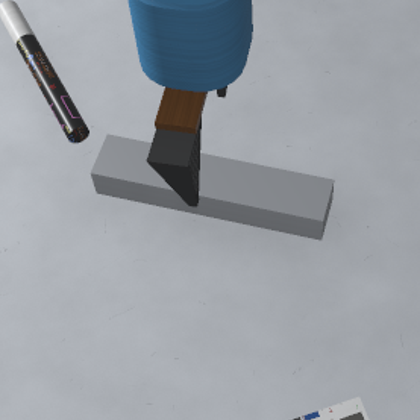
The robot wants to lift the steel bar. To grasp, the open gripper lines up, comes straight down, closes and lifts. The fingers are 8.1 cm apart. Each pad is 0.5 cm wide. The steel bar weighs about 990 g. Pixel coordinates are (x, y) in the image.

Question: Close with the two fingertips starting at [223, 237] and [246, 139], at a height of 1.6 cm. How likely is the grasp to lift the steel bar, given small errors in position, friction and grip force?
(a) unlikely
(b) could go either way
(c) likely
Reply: b
